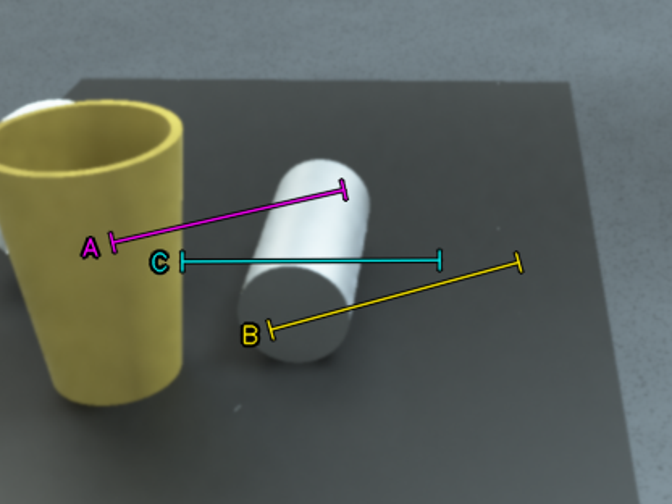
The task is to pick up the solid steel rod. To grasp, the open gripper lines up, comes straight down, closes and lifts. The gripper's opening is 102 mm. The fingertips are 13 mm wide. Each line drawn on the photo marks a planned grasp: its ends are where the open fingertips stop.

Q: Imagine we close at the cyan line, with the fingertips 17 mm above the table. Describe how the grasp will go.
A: It's held firmly, and lifts cleanly.
